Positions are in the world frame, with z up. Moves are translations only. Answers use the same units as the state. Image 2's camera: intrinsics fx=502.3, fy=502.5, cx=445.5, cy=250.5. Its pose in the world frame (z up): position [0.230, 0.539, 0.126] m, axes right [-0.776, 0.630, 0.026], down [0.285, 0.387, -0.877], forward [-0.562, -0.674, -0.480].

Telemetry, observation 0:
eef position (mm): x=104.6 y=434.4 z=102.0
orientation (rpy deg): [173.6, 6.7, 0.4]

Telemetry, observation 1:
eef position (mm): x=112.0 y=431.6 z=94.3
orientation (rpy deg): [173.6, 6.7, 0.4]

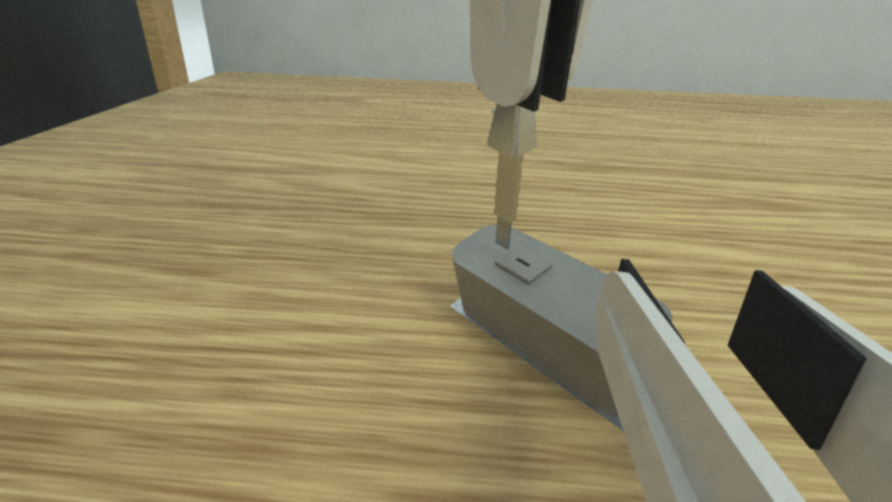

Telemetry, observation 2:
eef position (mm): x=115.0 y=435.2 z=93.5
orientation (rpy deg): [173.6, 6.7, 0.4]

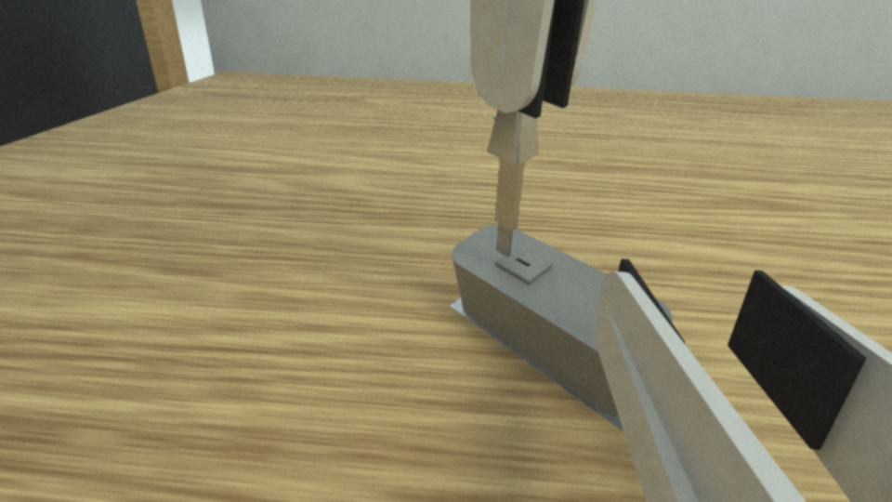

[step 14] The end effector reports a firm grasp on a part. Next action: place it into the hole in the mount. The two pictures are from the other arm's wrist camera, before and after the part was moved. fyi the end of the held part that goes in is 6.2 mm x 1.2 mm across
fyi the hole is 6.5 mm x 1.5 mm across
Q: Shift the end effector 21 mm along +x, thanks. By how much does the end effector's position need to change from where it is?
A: x=21.0 y=0.0 z=0.0

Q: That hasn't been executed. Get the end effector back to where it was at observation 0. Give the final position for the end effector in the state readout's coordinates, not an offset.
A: x=104.6 y=434.4 z=102.0

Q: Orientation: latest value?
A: [173.6, 6.7, 0.4]
